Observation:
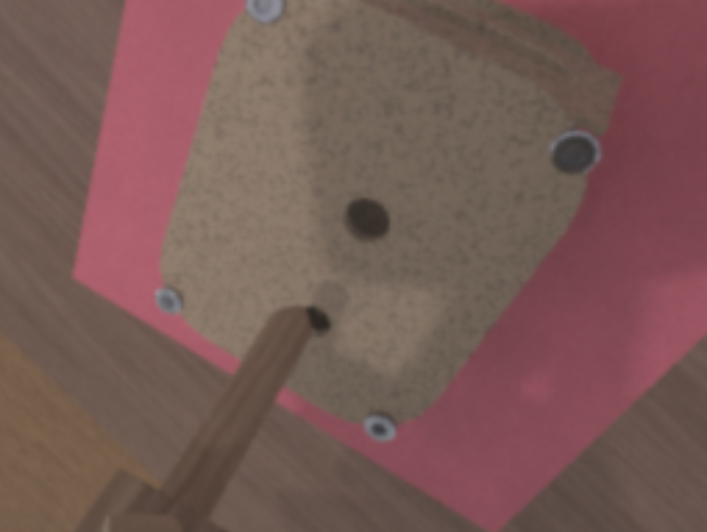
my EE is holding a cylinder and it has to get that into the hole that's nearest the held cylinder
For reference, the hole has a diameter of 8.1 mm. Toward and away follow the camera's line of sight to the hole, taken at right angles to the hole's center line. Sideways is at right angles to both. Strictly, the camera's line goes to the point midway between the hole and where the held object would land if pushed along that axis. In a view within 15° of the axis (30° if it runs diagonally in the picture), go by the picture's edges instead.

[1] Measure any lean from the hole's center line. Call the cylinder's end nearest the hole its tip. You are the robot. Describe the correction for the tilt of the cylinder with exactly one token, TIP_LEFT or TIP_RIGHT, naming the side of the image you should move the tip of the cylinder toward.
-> TIP_RIGHT

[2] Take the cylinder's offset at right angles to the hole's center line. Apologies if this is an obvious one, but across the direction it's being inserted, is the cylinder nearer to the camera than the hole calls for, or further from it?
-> further

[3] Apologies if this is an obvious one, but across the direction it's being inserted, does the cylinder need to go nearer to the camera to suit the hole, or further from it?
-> nearer

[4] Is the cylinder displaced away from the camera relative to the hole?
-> Yes
